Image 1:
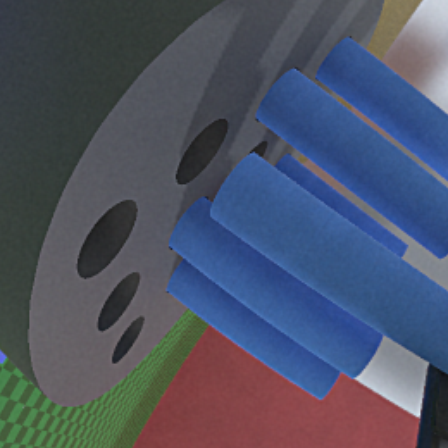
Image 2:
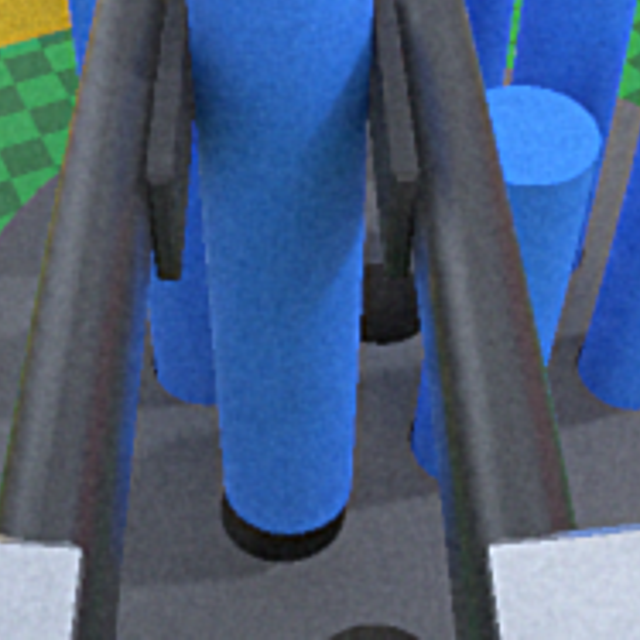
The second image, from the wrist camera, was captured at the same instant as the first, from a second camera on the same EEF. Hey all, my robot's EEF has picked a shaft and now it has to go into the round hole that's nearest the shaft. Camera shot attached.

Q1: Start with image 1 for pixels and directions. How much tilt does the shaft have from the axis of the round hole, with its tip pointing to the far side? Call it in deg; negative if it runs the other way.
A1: -2
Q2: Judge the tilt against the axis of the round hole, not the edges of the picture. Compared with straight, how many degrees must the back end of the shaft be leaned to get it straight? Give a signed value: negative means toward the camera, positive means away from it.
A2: -2°
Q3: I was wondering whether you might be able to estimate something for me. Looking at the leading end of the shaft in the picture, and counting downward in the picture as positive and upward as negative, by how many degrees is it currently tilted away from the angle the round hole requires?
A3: +2°
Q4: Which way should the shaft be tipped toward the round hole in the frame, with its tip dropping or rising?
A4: rising
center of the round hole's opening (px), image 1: [202, 151]
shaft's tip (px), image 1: [232, 184]
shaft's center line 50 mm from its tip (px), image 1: [417, 313]
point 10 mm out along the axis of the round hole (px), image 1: [234, 177]
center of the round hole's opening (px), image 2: [283, 509]
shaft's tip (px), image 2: [288, 481]
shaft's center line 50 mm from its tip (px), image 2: [283, 214]
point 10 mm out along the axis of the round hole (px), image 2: [282, 474]
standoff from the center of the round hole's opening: 10.9 mm
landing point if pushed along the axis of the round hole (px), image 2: [288, 519]
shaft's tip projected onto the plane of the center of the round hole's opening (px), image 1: [197, 156]
